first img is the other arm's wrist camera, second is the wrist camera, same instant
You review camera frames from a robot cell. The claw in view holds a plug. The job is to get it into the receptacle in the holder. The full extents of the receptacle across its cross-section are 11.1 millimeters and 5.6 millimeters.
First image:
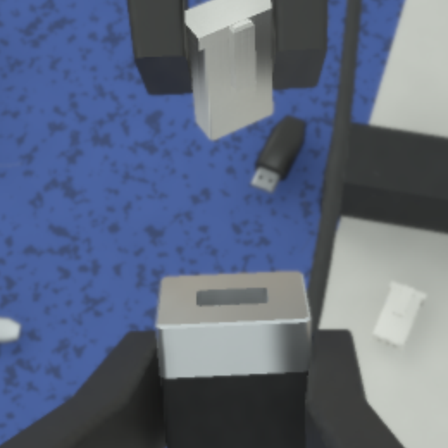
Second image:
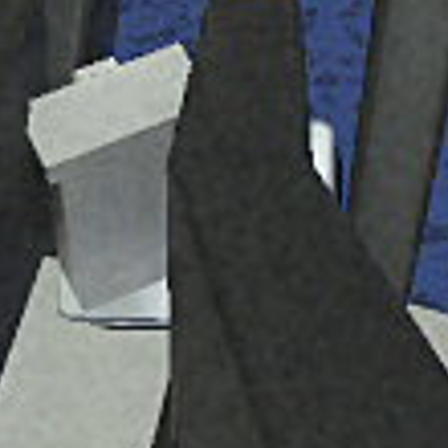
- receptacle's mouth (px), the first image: [232, 296]
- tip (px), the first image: [234, 118]
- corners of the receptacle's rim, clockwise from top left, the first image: [196, 290], [267, 287], [269, 303], [196, 306]
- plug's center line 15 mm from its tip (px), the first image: [229, 37]
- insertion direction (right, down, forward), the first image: [0.03, 0.88, 0.47]
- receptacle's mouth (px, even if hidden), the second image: [194, 219]
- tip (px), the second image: [136, 261]
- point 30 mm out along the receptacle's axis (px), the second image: [154, 189]
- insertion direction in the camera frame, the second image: [0.11, 0.17, 0.98]
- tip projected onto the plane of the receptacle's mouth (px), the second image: [173, 278]
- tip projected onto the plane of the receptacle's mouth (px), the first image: [241, 282]

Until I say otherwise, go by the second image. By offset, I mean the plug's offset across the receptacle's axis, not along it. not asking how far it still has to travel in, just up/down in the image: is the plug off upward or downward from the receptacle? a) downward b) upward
a

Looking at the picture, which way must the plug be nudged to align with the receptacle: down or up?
Up

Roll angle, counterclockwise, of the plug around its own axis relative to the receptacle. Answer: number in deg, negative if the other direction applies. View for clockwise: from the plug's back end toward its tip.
28

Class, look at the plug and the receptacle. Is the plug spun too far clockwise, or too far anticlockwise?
anticlockwise

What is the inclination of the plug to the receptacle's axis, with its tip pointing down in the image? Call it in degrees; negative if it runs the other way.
29

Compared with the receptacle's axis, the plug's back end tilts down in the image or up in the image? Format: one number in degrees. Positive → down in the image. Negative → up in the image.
-29

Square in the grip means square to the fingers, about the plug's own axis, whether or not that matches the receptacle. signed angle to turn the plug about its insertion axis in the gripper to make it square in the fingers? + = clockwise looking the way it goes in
+28°

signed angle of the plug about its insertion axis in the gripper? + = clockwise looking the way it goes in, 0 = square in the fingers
-28°

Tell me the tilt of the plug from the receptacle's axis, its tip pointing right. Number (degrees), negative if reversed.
-1
